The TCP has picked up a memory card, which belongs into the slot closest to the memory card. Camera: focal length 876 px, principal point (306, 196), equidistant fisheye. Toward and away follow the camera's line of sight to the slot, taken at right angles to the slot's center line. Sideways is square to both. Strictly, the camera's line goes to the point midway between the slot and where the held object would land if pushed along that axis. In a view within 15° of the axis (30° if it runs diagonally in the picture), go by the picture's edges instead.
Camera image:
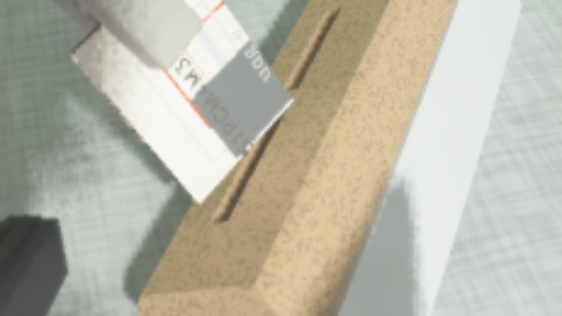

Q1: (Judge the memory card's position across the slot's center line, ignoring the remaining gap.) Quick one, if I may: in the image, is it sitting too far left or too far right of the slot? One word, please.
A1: right

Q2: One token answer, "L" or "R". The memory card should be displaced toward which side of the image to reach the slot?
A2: L

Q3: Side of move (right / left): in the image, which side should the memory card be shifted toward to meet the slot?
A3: Left

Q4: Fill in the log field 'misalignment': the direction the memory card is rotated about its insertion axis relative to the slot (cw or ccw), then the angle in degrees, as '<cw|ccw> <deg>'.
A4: cw 23

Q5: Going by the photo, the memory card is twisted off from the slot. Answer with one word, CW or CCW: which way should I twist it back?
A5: CCW

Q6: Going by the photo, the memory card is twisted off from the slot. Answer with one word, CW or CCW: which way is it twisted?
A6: CW
